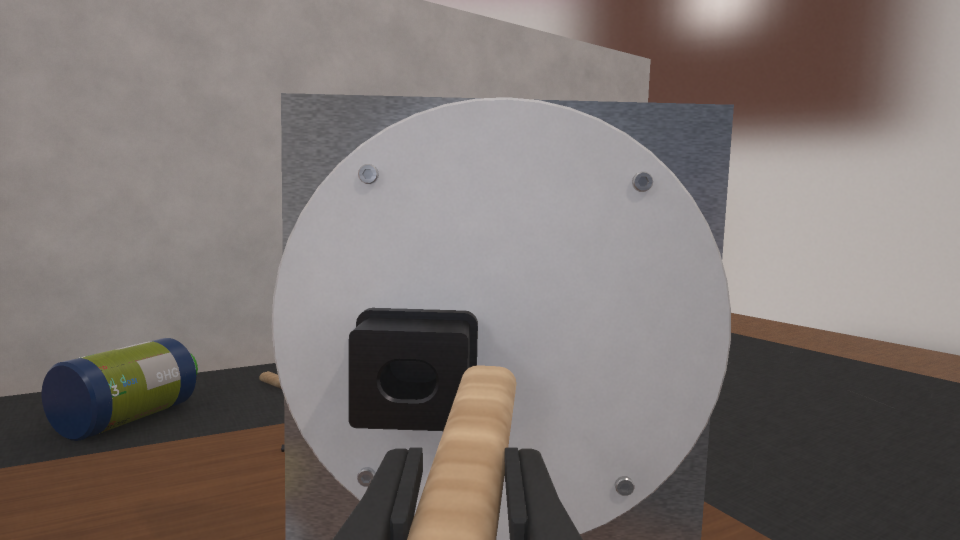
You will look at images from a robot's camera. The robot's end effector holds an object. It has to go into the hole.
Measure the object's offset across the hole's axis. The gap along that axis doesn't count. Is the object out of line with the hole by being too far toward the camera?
Yes
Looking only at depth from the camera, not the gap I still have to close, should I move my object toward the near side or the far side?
Toward the far side.
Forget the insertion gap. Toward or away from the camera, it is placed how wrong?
Too much toward the camera
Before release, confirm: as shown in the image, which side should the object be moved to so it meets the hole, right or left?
Left
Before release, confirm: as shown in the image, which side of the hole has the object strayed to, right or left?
Right
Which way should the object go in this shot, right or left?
It should go left.
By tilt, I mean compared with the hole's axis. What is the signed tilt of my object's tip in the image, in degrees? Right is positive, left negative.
4°
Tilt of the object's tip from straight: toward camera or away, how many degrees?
Toward, 10°
